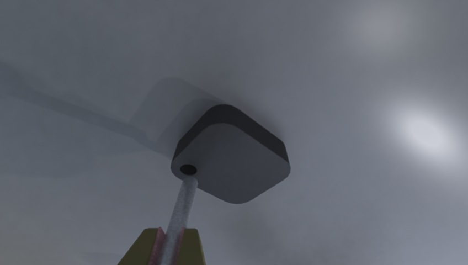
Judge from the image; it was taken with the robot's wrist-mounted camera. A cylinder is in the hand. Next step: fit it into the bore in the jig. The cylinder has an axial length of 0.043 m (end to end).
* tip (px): (191, 178)
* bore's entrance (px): (188, 169)
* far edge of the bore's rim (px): (187, 175)
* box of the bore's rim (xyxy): [180, 164, 197, 175]
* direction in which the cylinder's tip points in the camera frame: [0.06, -0.60, 0.80]
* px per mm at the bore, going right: 2.0
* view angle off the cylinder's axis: 50.9°
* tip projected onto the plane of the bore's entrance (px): (192, 175)

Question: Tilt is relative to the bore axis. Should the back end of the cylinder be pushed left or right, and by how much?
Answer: Right, 3.1°

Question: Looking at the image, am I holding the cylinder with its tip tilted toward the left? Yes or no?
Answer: No

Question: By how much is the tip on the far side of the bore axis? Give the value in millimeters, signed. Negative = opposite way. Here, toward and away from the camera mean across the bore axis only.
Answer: +3.9

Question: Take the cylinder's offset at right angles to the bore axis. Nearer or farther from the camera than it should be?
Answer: farther
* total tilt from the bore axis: 3.5°
